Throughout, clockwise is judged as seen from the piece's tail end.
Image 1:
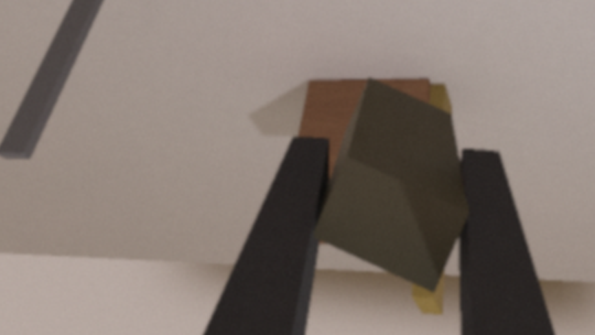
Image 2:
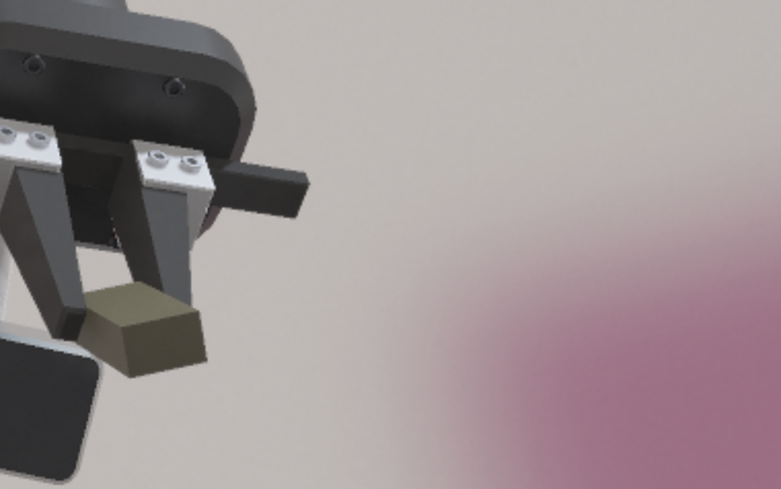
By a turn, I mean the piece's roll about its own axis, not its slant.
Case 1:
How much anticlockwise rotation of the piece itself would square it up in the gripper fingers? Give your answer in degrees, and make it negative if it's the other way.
19.8

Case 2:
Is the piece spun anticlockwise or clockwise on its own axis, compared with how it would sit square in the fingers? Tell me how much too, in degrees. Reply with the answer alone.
Clockwise, 19.8°
